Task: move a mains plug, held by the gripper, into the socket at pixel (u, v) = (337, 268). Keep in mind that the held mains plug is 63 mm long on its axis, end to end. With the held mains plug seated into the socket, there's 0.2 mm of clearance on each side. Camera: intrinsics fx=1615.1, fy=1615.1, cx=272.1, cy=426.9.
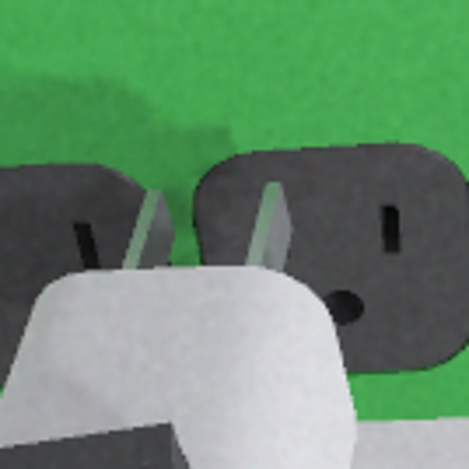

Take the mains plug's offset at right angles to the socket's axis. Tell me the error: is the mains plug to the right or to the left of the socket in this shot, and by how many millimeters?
To the left, 11.8 millimeters

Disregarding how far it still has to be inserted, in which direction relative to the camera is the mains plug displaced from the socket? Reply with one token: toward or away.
toward

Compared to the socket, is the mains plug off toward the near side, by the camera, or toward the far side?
Toward the near side, 8.3 mm.

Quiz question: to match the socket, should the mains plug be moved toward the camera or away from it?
Away from it

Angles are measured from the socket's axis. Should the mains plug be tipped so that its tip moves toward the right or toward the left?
Its tip should move toward the left.

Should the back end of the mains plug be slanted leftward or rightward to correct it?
It should be slanted rightward.

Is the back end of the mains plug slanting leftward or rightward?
It slants leftward.

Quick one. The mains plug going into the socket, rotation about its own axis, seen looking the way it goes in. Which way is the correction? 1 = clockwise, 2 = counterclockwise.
1

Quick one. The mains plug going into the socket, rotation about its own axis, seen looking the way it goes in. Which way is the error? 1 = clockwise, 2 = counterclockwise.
2

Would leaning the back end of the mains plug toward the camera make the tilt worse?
No

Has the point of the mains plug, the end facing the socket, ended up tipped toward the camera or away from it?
Toward the camera
